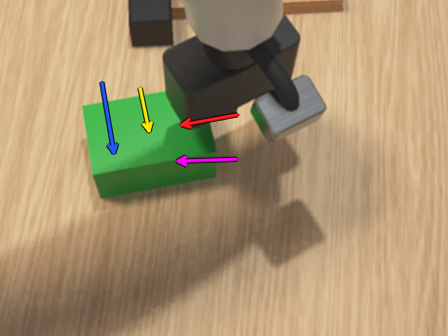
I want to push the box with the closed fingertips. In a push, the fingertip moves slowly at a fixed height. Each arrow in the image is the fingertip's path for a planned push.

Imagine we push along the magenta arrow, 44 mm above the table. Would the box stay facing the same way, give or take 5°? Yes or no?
No
